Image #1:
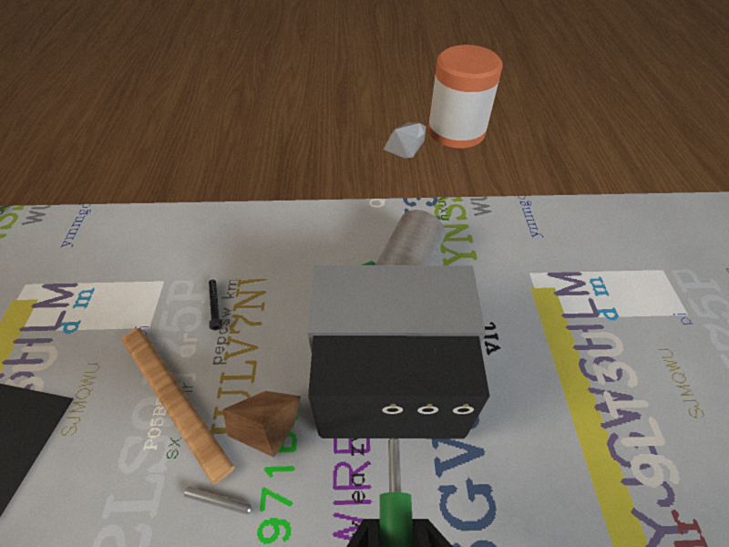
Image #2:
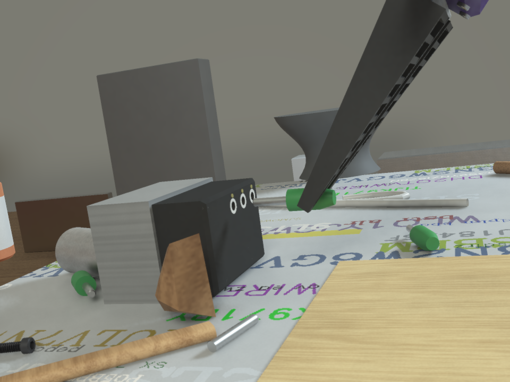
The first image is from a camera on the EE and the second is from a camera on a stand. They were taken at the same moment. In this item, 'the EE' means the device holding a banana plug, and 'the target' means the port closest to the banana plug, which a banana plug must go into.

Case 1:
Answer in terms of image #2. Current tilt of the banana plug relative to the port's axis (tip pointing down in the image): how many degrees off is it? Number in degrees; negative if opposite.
-1

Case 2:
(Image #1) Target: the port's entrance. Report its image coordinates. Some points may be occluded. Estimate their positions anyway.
[392, 409]

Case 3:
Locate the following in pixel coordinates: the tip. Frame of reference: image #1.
[393, 439]

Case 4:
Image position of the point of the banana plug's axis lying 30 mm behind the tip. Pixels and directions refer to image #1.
[396, 538]

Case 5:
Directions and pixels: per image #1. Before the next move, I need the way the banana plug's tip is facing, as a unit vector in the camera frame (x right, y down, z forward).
[0.01, -0.80, 0.61]

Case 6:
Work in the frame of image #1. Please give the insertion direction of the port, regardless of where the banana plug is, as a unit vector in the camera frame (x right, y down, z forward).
[0.00, -0.79, 0.61]

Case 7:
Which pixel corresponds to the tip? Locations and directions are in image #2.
[253, 202]

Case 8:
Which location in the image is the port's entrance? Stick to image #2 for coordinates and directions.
[233, 206]

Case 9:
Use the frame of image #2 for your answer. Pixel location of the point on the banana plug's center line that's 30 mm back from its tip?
[314, 198]

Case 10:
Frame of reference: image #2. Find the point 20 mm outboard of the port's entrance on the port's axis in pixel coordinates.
[272, 203]

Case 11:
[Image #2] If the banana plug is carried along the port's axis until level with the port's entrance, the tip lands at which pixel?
[233, 204]

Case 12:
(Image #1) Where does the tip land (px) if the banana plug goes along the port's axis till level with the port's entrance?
[392, 408]
